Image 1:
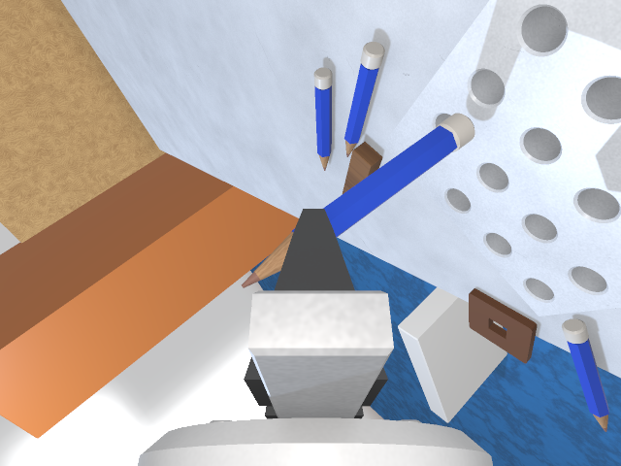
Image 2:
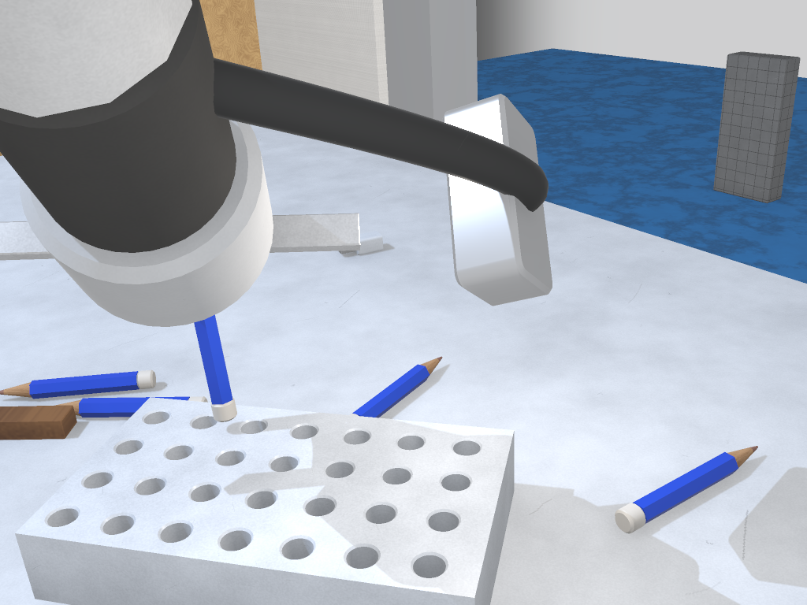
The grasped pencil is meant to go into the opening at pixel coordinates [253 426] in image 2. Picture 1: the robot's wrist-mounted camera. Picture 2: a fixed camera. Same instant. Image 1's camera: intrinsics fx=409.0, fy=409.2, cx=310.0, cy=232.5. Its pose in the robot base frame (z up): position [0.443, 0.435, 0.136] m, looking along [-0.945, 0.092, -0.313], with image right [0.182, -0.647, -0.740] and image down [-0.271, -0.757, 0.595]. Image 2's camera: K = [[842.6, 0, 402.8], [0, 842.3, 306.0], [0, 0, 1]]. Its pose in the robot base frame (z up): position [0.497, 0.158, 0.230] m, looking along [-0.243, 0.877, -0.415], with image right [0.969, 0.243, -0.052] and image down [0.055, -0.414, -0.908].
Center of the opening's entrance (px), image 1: (485, 88)
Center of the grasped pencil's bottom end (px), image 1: (464, 125)
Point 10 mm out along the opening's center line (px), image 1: (465, 105)
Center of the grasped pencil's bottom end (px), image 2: (226, 417)
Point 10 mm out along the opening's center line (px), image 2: (250, 406)
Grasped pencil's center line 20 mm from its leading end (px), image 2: (217, 376)
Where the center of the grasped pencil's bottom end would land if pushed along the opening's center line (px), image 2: (227, 428)
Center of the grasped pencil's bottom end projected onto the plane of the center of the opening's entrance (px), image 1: (475, 116)

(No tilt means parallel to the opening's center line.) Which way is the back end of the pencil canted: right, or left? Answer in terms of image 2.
It's canted left.

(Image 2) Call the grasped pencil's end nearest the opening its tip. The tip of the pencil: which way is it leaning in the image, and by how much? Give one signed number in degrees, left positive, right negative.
-3°

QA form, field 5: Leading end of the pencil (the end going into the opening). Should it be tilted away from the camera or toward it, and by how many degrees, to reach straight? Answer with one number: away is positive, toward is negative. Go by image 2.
5°

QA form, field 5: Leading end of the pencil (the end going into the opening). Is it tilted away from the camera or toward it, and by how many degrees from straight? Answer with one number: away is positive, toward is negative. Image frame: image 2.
-5°

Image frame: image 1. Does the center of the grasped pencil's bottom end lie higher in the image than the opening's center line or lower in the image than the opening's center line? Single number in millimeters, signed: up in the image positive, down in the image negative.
-4.8

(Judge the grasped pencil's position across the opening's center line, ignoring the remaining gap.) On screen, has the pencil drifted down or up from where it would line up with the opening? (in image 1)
Down
